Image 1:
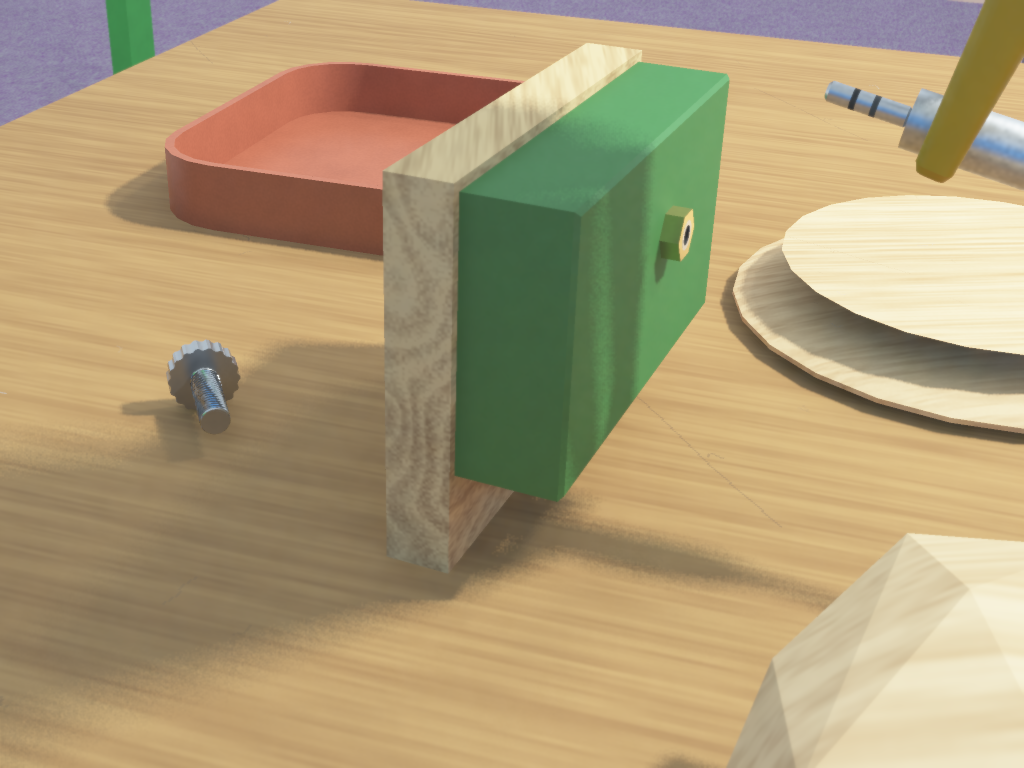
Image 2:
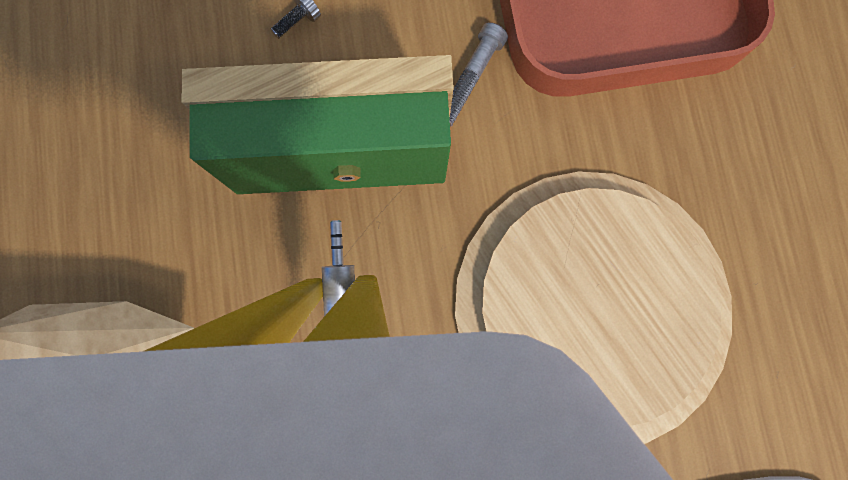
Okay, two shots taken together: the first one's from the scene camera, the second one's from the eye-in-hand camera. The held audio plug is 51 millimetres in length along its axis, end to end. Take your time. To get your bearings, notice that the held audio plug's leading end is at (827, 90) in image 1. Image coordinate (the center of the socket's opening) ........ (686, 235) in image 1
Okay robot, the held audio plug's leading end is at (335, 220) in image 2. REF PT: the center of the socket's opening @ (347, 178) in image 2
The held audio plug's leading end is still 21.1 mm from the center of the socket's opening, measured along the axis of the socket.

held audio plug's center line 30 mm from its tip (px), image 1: (1007, 151)
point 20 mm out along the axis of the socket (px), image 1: (797, 255)
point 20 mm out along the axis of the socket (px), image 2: (349, 233)
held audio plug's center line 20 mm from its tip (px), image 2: (338, 285)
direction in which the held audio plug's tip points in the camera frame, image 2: [-0.05, -1.00, -0.03]
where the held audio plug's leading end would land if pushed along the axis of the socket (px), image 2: (333, 153)
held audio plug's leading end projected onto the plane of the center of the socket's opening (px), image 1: (701, 72)

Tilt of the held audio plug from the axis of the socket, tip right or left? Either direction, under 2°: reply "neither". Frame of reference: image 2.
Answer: neither

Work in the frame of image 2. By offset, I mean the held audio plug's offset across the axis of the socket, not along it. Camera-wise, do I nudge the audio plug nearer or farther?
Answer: farther

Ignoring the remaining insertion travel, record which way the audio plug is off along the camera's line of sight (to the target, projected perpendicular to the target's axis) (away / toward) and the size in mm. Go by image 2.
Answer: Toward, 29 mm

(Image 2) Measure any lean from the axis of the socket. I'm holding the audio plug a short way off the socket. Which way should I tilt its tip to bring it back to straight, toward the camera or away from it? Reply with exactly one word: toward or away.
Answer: away

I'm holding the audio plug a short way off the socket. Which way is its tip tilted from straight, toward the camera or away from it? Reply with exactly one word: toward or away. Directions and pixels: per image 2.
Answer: toward
